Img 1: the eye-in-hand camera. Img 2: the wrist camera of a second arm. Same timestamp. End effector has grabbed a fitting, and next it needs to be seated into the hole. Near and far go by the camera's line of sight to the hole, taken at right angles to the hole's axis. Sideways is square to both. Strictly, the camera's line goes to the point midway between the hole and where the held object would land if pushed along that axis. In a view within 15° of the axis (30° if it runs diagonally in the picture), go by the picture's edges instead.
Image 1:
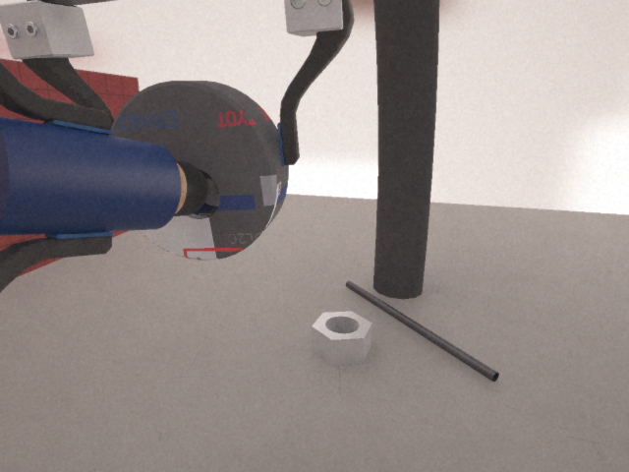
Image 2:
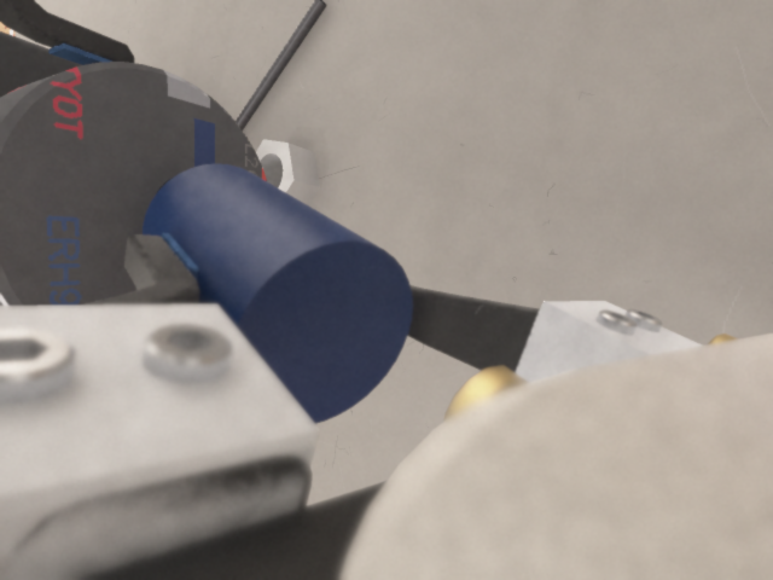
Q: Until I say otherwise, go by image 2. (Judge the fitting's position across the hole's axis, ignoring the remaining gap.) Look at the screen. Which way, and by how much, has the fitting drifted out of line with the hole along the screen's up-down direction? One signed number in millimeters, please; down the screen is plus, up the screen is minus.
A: -1.8 mm
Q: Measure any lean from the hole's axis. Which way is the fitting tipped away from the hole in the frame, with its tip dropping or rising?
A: rising
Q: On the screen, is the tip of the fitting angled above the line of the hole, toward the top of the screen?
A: Yes
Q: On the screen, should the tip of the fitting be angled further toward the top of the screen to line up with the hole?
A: No
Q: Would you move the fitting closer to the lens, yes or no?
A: No
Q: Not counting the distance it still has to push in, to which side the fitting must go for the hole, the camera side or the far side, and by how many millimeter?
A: To the far side, 2.6 mm.
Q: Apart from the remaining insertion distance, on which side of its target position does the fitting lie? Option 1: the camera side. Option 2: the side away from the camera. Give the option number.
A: 1
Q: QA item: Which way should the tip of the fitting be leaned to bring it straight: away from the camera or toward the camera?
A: The tip should be leaned 20° toward the camera.
